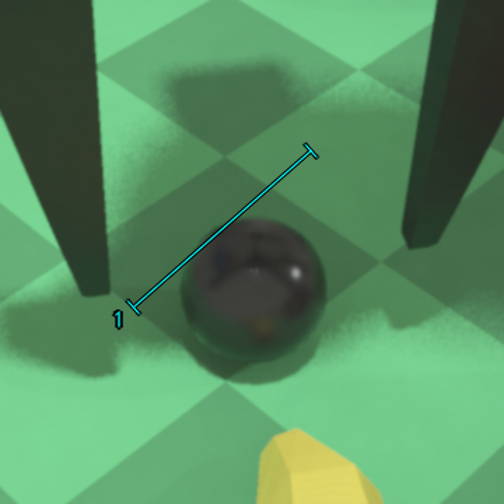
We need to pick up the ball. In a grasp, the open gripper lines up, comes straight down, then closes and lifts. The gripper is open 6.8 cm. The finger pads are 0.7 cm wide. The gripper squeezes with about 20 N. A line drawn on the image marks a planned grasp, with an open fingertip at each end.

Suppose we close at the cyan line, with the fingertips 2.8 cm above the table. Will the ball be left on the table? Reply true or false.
true
